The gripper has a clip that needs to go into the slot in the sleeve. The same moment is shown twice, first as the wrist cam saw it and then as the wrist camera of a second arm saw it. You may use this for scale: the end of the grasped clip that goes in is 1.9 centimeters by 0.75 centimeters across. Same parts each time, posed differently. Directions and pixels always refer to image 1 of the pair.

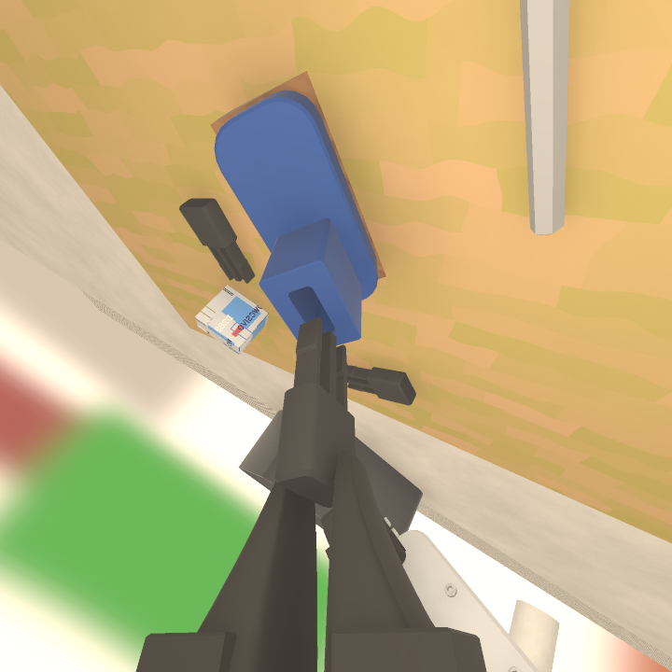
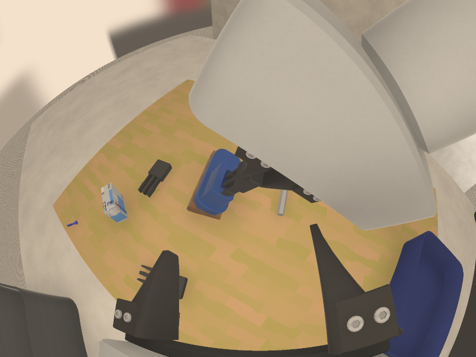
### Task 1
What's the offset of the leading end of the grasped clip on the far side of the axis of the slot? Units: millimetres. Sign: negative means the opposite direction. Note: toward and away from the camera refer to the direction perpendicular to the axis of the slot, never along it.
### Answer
6.5
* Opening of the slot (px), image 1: (312, 313)

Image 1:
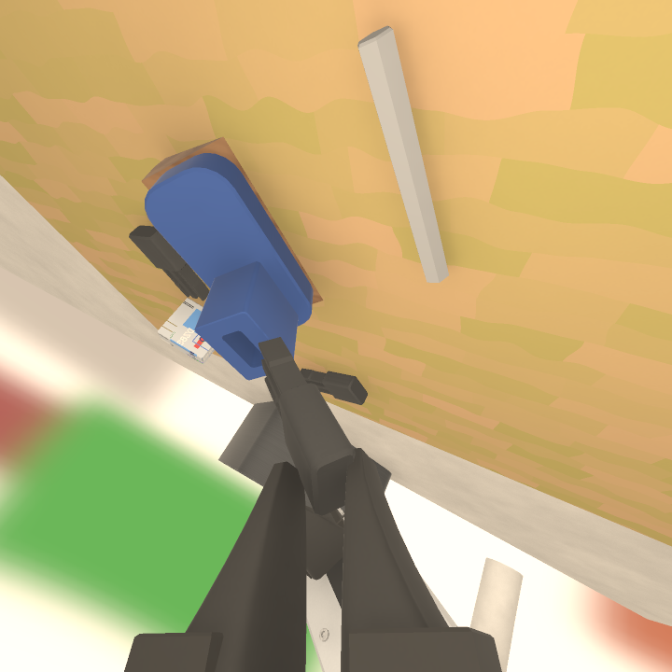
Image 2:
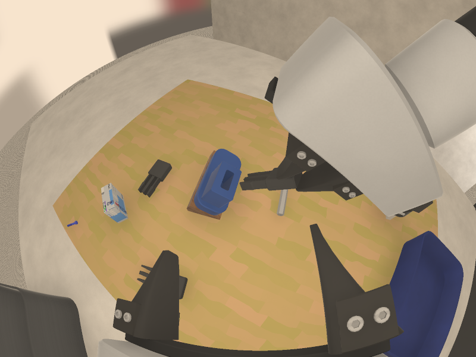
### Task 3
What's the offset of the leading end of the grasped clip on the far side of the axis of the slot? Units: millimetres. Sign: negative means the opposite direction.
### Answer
-9.4
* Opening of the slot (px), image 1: (246, 350)

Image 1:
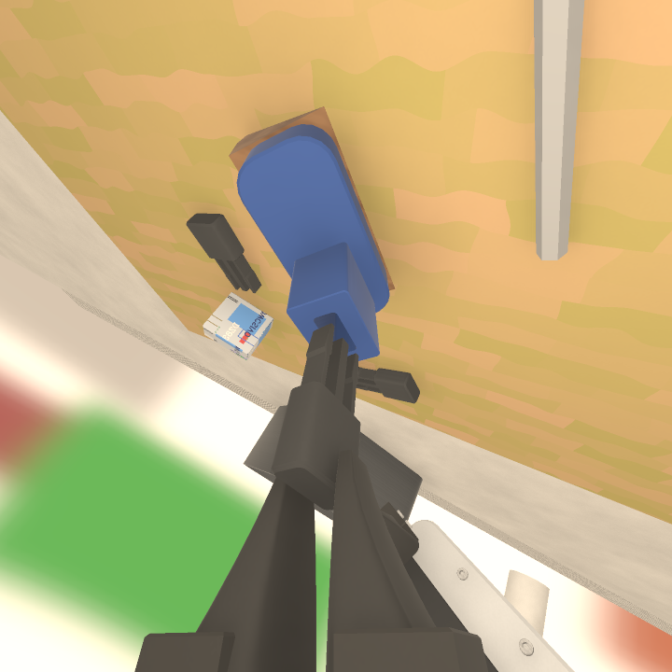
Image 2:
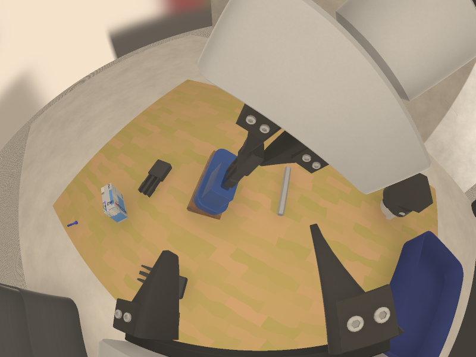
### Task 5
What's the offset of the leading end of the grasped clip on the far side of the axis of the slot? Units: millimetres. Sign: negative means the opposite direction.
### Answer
0.3
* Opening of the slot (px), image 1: (335, 334)

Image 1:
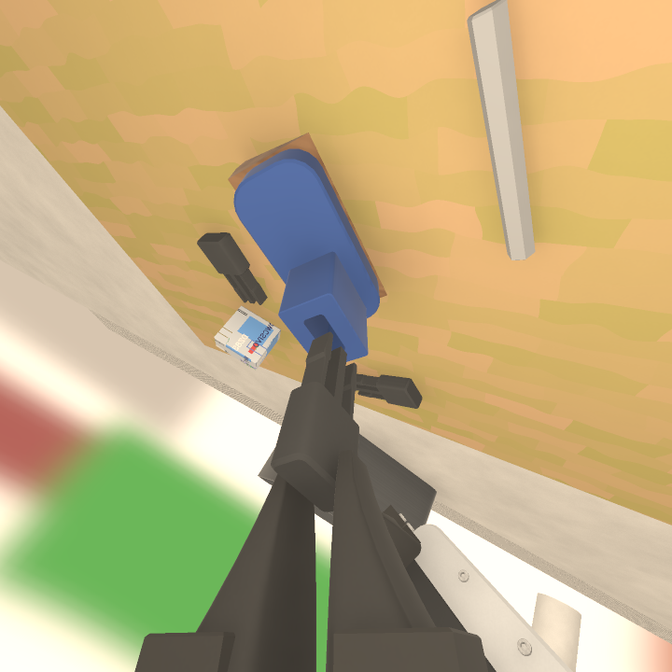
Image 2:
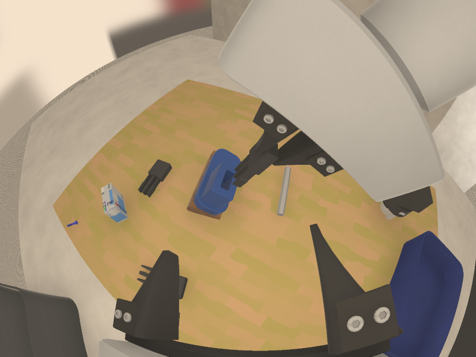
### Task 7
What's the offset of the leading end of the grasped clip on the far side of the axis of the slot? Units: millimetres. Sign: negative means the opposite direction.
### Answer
-2.2
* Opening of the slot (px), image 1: (325, 335)

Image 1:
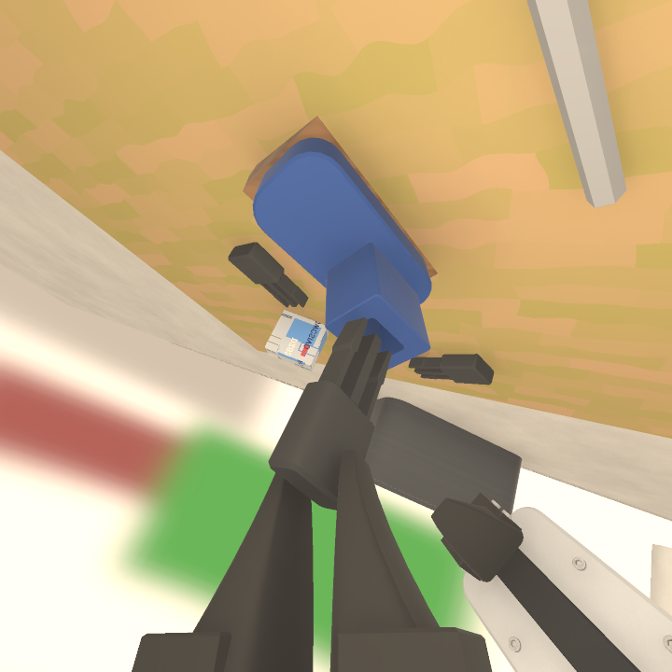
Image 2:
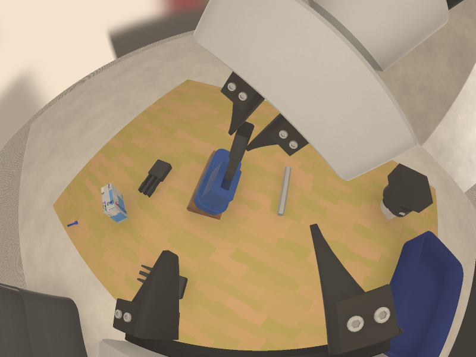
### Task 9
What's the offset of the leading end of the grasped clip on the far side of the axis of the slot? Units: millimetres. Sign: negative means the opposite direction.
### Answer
-4.7
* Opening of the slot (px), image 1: (379, 338)

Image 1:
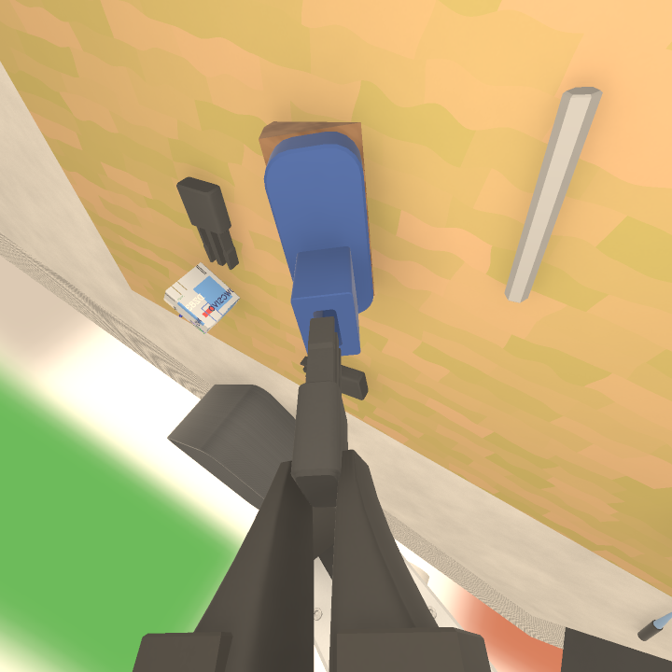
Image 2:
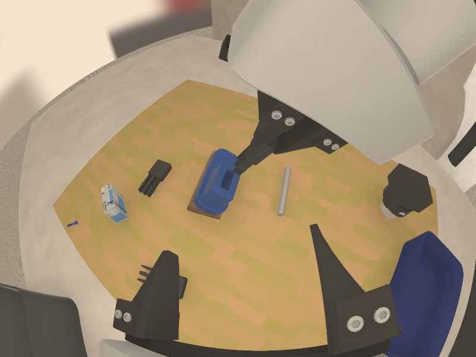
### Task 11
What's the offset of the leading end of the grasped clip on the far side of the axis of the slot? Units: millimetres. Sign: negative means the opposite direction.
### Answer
-10.2
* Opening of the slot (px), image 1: (328, 329)
